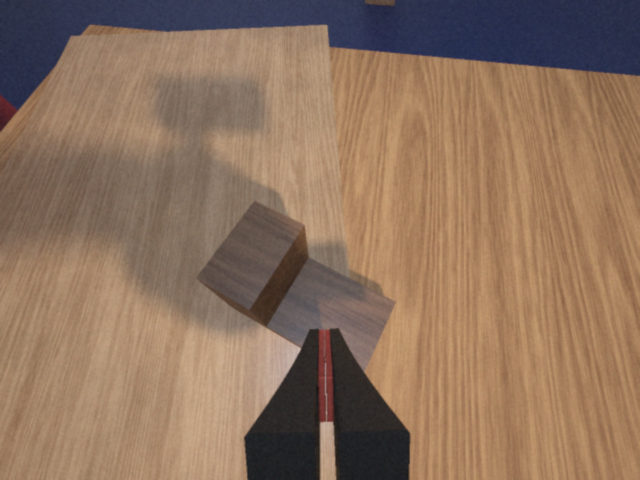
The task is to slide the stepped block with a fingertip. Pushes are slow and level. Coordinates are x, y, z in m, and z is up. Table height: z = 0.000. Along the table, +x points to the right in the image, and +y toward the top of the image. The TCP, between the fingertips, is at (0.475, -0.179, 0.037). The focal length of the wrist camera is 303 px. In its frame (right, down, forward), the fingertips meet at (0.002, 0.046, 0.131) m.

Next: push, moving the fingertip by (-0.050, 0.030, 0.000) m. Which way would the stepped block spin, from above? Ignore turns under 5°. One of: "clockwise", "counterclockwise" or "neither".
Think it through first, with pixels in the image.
The push goes from (324, 346) to (220, 281).
In the image, it goes mostly left.
The center of mass is at (287, 287). Projected to the push's height, it's at (283, 276).
The push's line passes below the center of mass.
Pushing left, below the center of mass, turns it clockwise.
Answer: clockwise
